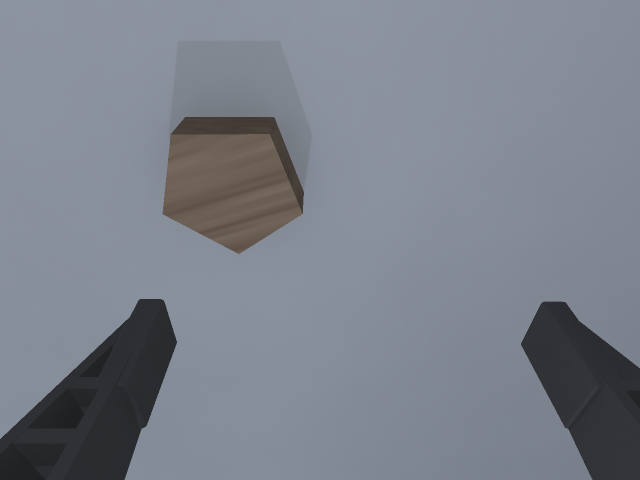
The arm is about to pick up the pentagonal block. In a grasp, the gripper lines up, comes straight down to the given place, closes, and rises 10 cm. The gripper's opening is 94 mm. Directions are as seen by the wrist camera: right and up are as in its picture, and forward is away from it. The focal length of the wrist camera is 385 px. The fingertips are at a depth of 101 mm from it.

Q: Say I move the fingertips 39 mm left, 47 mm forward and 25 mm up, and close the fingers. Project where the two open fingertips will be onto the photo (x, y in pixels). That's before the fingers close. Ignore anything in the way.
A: (116, 228) and (361, 231)

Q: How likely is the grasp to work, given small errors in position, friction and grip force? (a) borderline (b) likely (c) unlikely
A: c

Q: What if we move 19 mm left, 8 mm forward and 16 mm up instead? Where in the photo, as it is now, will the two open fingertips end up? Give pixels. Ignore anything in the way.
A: (115, 257) and (446, 260)

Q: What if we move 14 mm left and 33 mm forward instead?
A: (166, 301) and (437, 303)

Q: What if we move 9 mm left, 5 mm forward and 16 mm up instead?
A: (145, 257) and (487, 260)
